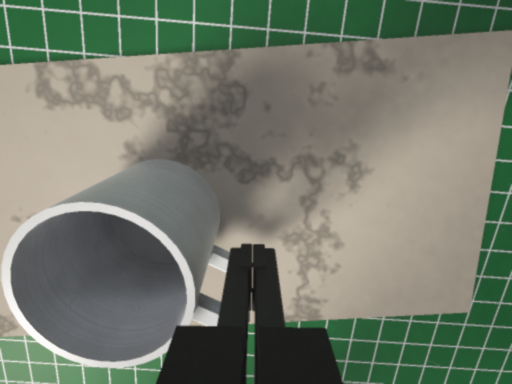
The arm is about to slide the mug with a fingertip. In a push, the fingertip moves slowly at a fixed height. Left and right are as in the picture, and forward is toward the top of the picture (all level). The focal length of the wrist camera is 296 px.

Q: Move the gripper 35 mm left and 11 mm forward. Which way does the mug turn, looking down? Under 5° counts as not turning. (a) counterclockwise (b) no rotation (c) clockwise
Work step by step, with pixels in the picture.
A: The push goes from (252, 264) to (179, 244).
In the picture, it goes mostly left.
The center of mass is at (154, 242). Projected to the push's height, it's at (136, 267).
The push's line passes above the center of mass.
Pushing left, above the center of mass, turns it counterclockwise.
Answer: a

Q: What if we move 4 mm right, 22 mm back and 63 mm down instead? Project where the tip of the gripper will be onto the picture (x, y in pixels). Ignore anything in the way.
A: (258, 246)

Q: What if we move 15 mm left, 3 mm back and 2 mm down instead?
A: (223, 267)
